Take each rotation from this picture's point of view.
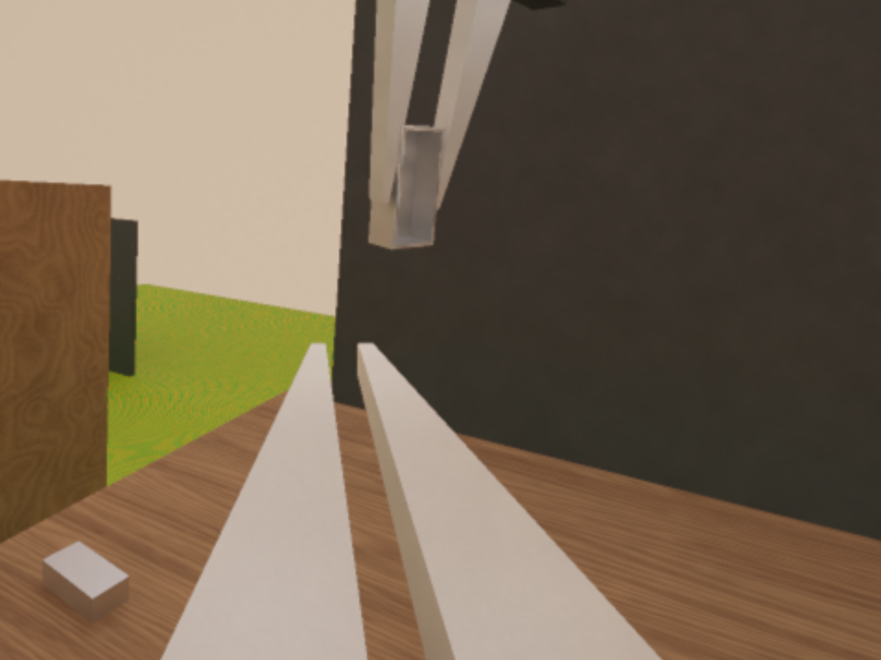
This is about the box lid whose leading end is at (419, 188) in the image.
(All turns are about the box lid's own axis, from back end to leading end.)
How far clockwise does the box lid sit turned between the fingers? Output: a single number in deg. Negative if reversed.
-8
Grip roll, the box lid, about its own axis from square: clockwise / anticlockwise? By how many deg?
8° anticlockwise
